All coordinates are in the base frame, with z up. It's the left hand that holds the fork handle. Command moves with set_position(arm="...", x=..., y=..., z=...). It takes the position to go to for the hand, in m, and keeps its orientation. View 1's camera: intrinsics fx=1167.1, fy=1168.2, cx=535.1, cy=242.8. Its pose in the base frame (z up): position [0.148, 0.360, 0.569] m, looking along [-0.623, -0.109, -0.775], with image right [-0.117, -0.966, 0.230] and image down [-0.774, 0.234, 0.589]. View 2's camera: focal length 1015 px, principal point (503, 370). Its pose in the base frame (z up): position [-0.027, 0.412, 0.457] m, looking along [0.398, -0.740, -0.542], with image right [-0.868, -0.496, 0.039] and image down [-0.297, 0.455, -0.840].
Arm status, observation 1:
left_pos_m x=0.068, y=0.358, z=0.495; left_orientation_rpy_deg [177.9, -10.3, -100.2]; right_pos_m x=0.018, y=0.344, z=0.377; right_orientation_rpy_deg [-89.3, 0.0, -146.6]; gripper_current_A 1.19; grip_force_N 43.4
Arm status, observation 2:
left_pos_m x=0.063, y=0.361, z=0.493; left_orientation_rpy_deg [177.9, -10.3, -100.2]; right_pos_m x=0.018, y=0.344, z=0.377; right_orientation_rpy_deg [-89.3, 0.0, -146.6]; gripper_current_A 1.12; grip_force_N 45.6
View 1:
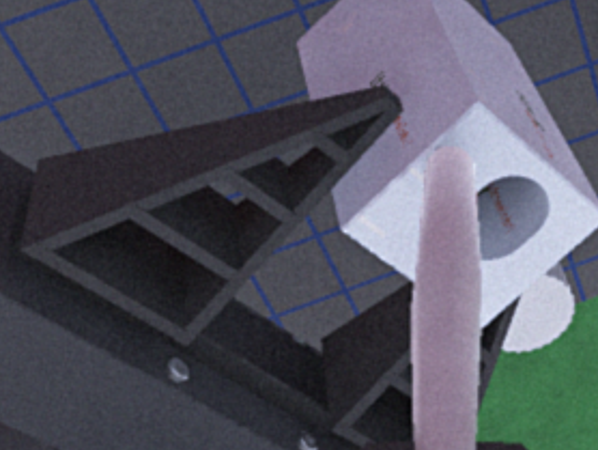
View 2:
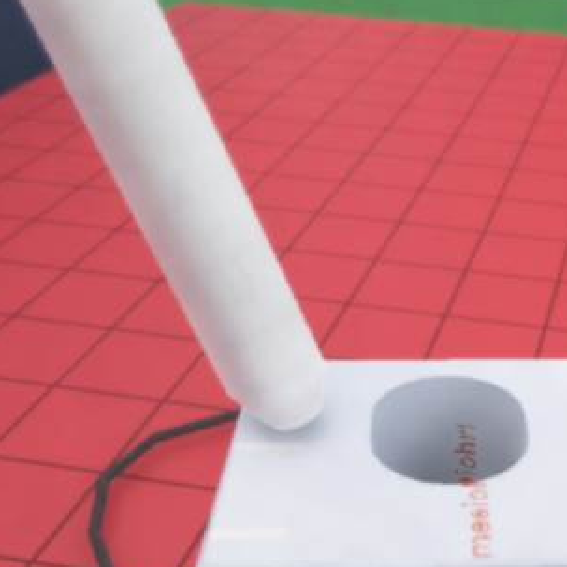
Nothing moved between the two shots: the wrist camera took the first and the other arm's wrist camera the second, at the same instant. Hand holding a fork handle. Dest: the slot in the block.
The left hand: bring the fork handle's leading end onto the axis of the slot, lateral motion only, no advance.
set_position(arm="left", x=0.050, y=0.353, z=0.493)
